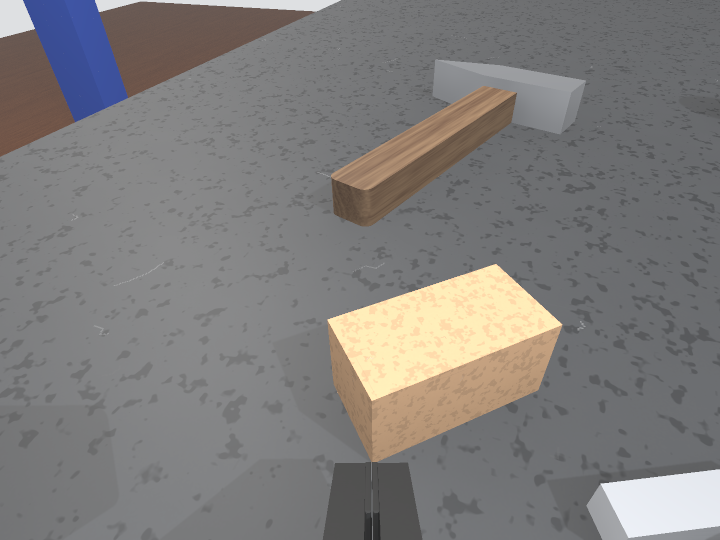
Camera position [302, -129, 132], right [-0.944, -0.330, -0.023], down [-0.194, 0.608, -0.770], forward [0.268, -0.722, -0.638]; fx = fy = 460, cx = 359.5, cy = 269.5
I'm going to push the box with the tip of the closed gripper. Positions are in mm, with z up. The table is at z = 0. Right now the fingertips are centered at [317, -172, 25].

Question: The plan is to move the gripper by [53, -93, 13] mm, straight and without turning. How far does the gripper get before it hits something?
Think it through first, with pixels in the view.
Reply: Path of the gripper's tip: [372, 507] to [316, 210]
Height above the table: 25 mm to 38 mm
After 21 mm, a finger hits the box at [371, 400].
Answer: About 21 mm
